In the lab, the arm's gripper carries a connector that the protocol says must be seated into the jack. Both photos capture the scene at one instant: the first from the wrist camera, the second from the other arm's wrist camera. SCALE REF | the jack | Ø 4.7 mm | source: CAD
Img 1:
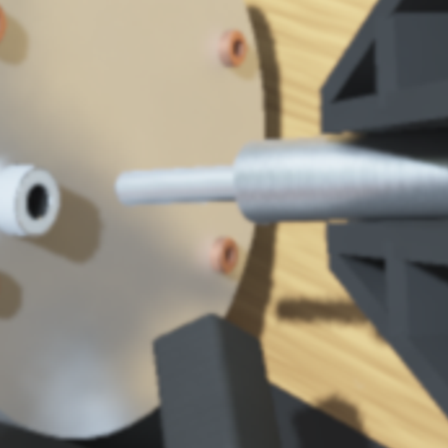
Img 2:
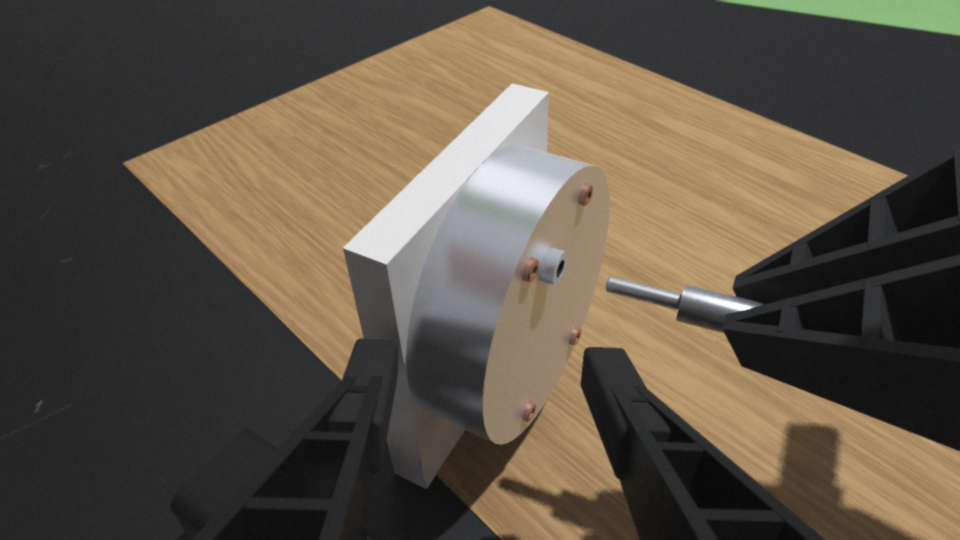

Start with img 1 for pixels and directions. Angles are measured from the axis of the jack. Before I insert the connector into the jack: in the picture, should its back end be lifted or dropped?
Dropped

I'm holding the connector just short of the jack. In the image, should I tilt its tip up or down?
Up

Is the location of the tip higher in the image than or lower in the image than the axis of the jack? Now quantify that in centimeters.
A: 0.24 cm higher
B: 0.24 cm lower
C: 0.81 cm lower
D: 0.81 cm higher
A

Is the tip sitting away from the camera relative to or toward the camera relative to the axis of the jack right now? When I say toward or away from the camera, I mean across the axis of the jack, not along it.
away

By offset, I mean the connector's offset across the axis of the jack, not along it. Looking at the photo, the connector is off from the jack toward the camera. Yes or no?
No

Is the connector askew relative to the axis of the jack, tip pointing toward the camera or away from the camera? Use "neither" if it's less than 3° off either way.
neither
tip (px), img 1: (122, 188)
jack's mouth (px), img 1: (37, 201)
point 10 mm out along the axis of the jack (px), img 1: (101, 207)
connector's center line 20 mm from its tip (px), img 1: (271, 181)
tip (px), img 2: (606, 283)
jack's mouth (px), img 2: (560, 268)
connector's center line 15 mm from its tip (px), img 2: (668, 299)
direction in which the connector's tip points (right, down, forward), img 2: [-0.92, -0.24, 0.32]
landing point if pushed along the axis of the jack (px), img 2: (563, 269)
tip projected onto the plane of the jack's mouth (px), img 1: (48, 183)
